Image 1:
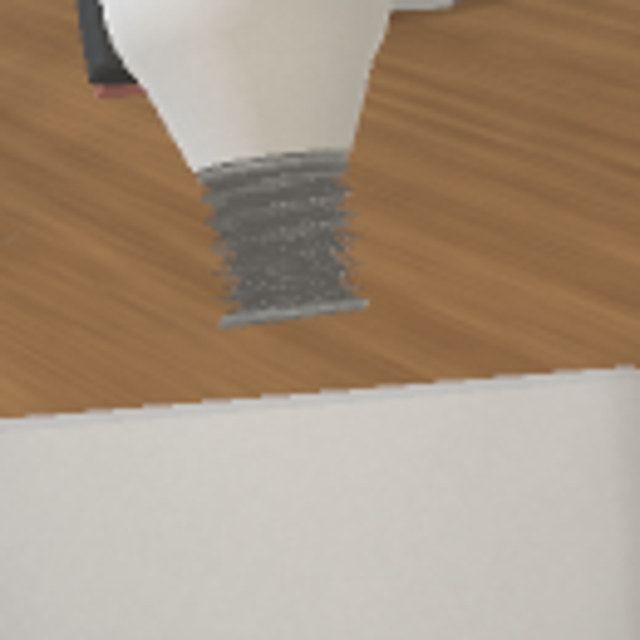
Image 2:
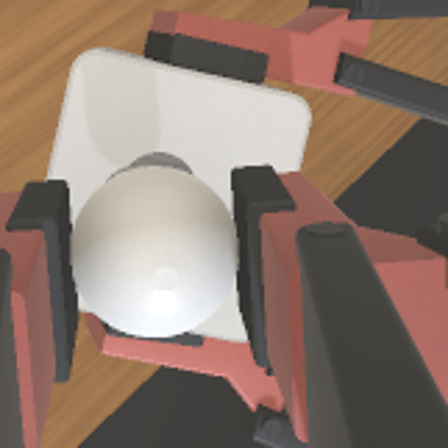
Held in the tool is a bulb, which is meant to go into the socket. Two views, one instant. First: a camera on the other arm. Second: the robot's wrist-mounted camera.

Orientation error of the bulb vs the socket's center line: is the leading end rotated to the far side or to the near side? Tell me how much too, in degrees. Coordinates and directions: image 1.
far side, 5.6°

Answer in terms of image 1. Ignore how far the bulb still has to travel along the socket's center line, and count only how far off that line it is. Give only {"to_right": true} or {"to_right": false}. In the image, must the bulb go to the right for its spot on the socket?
{"to_right": true}

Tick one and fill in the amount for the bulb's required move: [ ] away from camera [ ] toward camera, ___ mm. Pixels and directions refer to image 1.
Toward camera, 4.5 mm

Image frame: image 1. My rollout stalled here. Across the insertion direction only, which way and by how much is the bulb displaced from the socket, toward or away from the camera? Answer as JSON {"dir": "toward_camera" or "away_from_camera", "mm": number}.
{"dir": "away_from_camera", "mm": 4.5}

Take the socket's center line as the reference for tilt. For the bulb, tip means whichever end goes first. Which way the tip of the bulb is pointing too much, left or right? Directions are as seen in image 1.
It points too much to the right.

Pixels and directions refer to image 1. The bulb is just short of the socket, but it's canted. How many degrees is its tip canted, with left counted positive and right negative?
-3.4°
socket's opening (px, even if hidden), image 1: (317, 408)
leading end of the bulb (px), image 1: (294, 319)
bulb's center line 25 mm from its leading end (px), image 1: (254, 41)
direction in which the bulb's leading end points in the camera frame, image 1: [0.14, 0.99, 0.01]
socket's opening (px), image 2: (158, 190)
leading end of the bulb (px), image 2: (135, 200)
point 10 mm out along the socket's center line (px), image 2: (160, 199)
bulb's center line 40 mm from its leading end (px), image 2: (163, 272)
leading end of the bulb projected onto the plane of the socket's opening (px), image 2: (134, 192)
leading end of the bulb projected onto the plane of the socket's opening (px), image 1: (302, 412)

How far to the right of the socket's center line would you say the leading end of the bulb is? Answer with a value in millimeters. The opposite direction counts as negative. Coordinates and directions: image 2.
-4.7

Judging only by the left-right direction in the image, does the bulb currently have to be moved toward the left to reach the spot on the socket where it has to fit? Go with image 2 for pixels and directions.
No
